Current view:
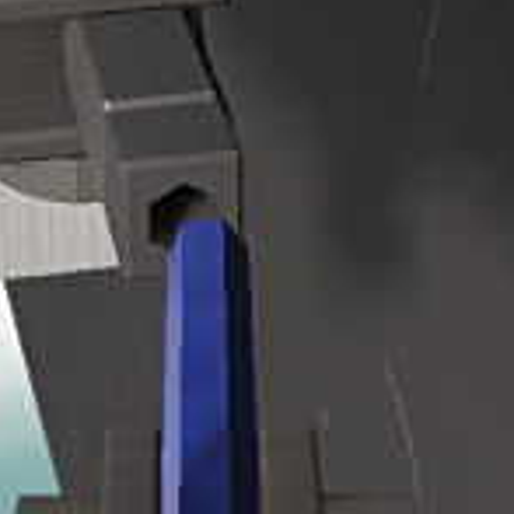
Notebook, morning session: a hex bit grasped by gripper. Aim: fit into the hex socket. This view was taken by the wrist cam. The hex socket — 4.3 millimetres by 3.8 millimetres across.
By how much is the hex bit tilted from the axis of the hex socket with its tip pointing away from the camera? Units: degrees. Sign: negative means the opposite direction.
9

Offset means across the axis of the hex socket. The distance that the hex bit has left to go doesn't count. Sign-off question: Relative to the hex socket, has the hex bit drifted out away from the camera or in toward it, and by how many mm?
In toward the camera, 3.0 mm

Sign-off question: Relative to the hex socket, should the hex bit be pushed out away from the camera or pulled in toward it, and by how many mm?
Out away from the camera, 3.0 mm

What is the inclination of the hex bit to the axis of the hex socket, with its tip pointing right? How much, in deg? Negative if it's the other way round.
9

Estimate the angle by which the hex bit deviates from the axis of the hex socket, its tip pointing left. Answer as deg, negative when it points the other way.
-9

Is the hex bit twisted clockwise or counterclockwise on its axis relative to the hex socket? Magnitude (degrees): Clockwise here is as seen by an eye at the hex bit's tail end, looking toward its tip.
clockwise, 22°

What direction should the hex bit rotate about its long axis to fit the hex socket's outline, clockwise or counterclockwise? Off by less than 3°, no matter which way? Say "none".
counterclockwise

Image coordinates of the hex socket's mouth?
[183, 219]

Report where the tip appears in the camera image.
[208, 250]

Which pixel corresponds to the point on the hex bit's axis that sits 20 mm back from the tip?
[210, 475]

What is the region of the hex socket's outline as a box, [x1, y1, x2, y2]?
[147, 184, 219, 253]

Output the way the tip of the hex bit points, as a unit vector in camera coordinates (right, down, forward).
[0.01, -0.22, 0.98]

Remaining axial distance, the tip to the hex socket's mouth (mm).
8.0 mm

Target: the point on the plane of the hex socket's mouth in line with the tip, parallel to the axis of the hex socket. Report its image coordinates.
[178, 168]
